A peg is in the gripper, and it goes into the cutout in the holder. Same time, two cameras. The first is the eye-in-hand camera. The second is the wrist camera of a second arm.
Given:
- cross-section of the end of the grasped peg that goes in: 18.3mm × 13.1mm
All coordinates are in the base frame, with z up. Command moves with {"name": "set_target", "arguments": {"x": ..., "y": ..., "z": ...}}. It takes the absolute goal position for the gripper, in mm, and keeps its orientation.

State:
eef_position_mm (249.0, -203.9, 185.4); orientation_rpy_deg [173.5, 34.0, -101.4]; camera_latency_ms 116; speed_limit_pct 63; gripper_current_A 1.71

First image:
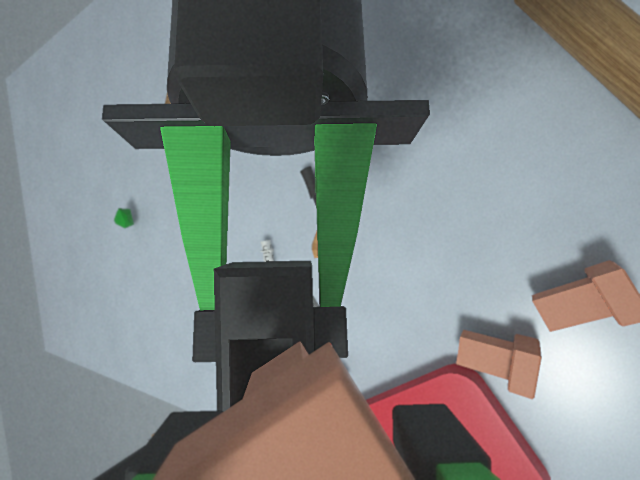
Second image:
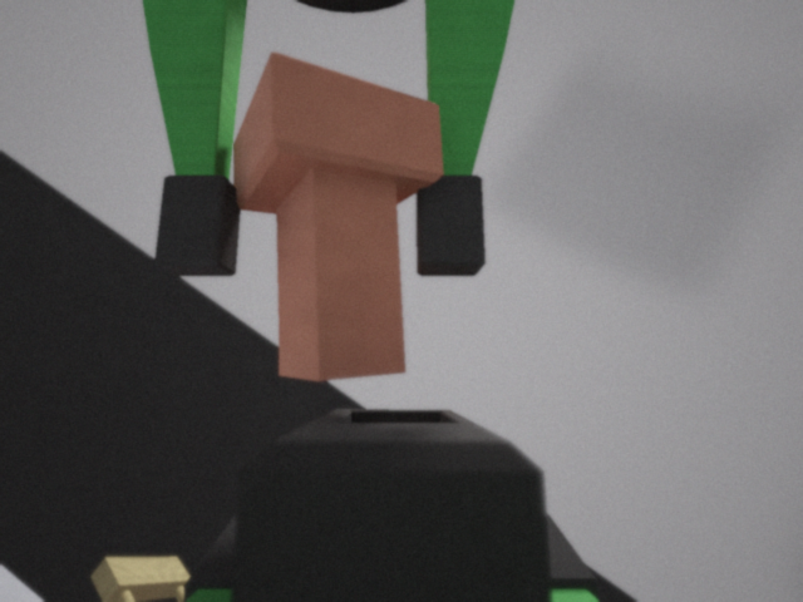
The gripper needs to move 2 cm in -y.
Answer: {"name": "set_target", "arguments": {"x": 249.0, "y": -223.9, "z": 185.4}}
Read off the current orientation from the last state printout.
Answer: [173.5, 34.0, -101.4]
